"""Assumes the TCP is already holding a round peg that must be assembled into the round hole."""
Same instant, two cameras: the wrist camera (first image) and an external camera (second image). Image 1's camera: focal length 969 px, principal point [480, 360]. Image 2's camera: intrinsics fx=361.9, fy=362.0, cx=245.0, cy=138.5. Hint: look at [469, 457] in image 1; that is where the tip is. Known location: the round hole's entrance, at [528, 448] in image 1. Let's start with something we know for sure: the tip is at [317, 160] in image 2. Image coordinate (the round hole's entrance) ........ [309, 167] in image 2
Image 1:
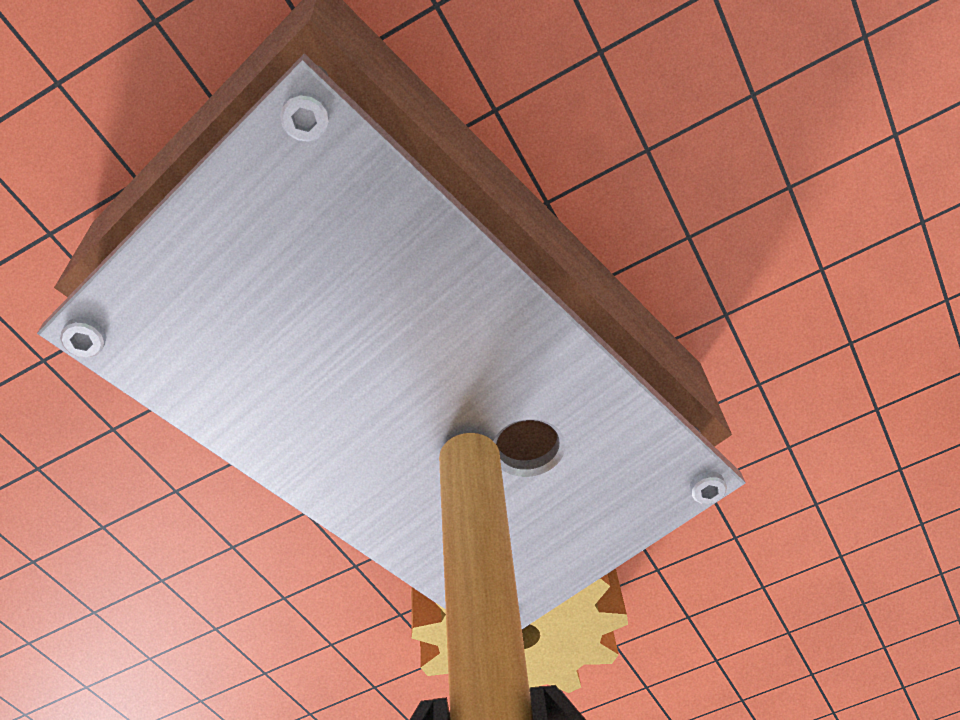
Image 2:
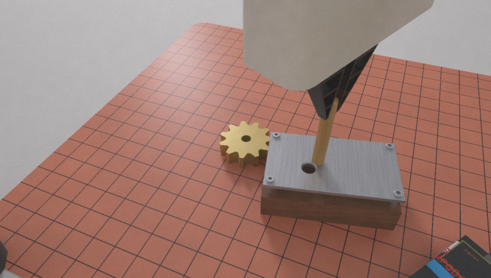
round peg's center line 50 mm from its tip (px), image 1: [488, 682]
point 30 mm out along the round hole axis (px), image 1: [548, 569]
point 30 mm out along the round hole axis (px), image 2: [313, 142]
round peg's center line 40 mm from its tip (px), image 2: [325, 126]
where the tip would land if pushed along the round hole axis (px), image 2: [317, 161]
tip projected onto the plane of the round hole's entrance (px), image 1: [469, 452]
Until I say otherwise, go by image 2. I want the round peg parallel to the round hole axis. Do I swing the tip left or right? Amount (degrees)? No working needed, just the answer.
right, 1°
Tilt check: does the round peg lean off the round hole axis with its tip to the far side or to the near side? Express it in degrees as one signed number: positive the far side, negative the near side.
+1
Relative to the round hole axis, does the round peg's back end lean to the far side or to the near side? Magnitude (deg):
near side, 1°
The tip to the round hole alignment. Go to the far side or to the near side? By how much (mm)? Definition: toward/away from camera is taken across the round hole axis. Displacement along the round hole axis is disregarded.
near side, 9 mm
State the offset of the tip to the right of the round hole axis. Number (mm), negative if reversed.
+6
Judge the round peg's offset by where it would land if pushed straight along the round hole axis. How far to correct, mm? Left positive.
6 mm
